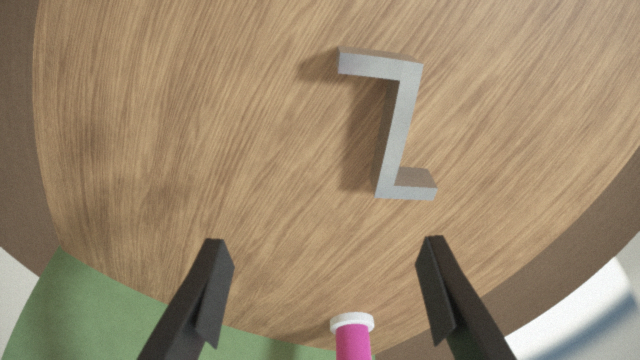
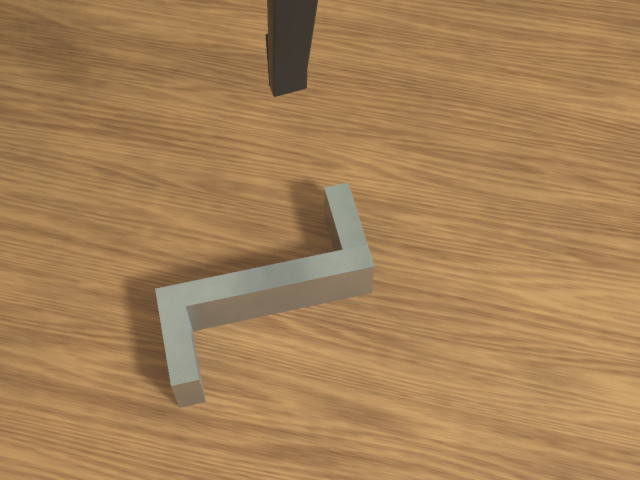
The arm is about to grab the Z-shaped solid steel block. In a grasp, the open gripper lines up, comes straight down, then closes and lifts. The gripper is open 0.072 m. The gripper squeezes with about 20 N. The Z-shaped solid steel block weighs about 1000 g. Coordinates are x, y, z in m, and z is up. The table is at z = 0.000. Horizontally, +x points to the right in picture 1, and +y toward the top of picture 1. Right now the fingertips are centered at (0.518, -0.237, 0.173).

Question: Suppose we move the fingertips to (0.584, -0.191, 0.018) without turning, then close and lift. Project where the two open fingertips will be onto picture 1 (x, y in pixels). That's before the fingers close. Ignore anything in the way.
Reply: (361, 48) and (445, 55)

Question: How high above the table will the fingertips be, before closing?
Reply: 0.018 m

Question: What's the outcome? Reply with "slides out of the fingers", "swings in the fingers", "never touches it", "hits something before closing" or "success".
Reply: hits something before closing

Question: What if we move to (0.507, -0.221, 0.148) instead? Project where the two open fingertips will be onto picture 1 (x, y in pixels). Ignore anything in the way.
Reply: (211, 180) and (386, 177)

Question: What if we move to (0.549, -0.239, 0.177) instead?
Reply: (311, 269) and (487, 256)

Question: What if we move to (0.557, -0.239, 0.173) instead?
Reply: (332, 260) and (497, 247)

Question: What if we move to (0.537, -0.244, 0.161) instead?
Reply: (284, 241) and (448, 235)

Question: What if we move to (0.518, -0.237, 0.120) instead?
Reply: (254, 172) and (392, 170)

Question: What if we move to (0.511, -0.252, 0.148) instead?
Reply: (234, 231) and (384, 230)

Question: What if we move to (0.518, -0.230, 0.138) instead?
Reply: (245, 184) and (402, 181)

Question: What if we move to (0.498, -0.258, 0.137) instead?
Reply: (220, 222) and (355, 222)
